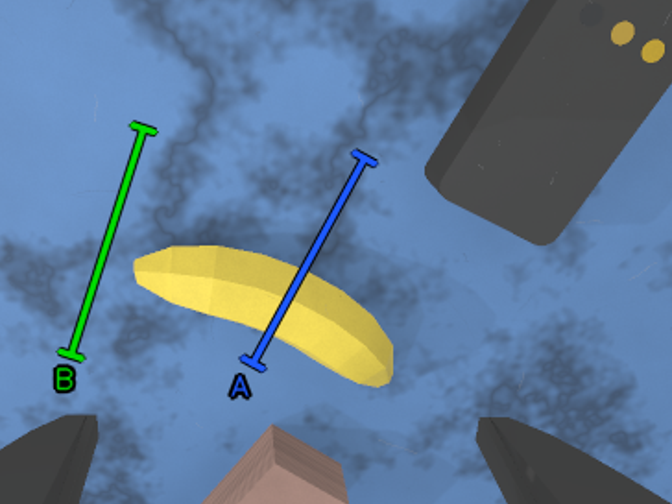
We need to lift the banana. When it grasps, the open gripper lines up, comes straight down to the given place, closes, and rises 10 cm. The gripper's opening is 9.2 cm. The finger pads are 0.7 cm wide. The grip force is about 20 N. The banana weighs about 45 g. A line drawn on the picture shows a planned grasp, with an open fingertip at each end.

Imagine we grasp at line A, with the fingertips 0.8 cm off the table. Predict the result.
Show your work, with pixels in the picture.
Open fingertips: (252, 363) and (364, 158)
Way in: clear.
The fingers overlap it by 1.8 cm from their tips.
Width at the pads: 2.9 cm
Once gripped, the pads press on it head-on.
Weight: about 45 g
Center of mass: (280, 308), 0.4 cm horizontally from the middle of where it's gripped
The pads can hold that.
Answer: It's held firmly, and lifts cleanly.
